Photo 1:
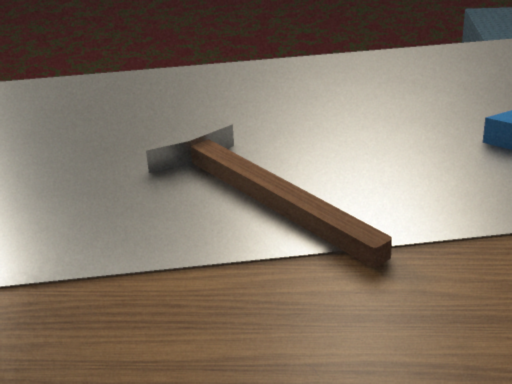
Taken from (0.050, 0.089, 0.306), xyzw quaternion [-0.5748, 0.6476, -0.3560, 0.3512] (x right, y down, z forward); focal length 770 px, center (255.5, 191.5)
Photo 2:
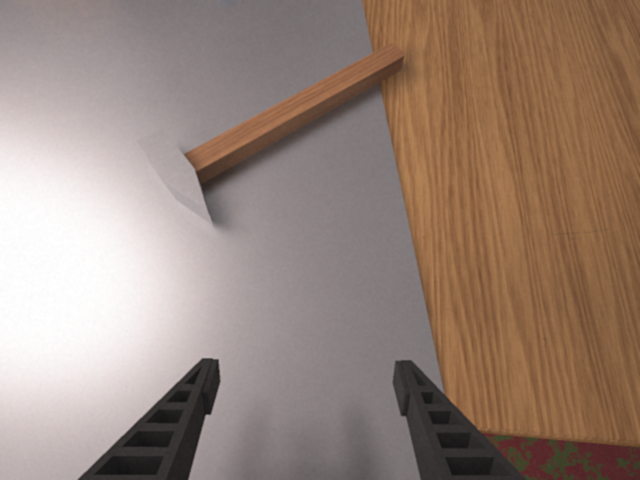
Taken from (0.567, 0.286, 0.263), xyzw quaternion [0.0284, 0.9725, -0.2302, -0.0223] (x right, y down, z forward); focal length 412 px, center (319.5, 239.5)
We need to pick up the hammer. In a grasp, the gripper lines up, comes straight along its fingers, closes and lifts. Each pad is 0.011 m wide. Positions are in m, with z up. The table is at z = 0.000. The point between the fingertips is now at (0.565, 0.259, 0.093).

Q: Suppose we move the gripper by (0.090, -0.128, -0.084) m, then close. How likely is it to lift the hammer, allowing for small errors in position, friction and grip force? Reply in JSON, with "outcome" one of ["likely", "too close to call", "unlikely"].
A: {"outcome": "too close to call"}
